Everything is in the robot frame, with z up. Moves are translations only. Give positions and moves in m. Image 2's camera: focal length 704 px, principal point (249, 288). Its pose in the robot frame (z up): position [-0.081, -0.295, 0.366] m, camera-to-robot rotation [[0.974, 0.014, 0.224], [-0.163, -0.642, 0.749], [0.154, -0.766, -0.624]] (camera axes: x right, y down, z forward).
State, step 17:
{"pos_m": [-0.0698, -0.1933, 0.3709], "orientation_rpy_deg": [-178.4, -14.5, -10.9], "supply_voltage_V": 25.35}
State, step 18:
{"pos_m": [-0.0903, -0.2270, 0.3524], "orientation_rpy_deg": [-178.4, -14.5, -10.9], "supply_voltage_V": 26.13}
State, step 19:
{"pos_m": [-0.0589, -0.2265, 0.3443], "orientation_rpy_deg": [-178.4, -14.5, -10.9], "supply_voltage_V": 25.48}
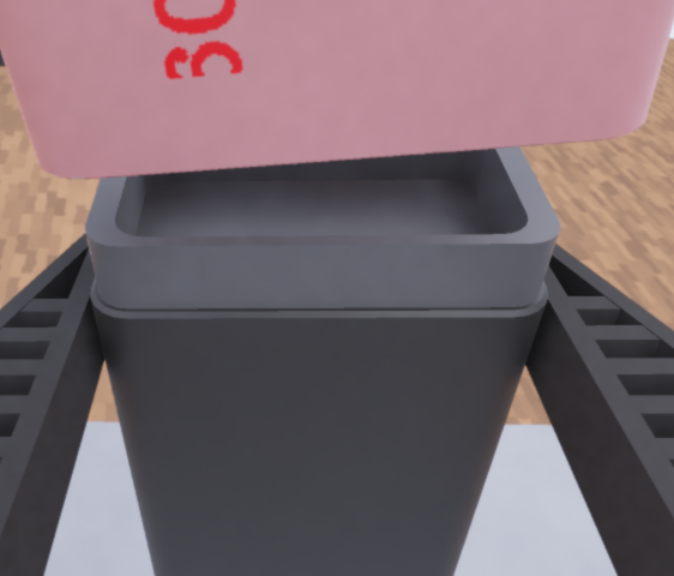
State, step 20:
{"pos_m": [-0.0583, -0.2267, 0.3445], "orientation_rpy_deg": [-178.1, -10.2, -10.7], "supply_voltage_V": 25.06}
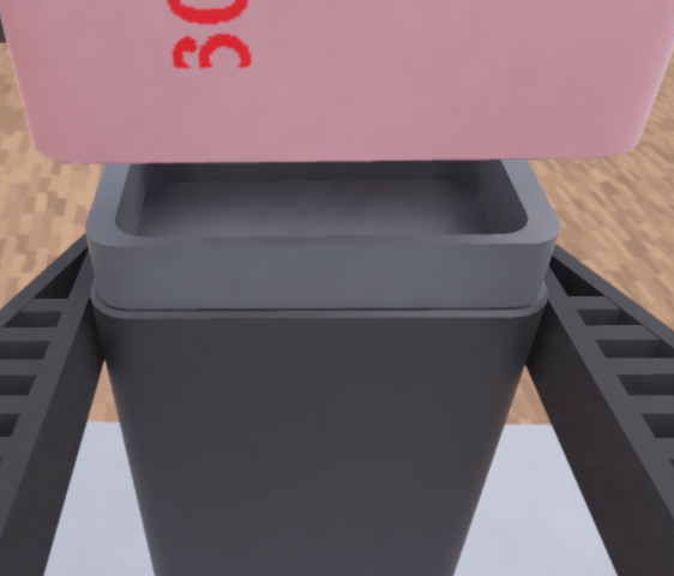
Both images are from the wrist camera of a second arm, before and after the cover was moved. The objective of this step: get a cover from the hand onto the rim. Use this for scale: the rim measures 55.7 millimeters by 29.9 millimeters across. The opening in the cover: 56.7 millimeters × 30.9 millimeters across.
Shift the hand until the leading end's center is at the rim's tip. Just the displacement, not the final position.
[0.0036, 0.0055, -0.0144]
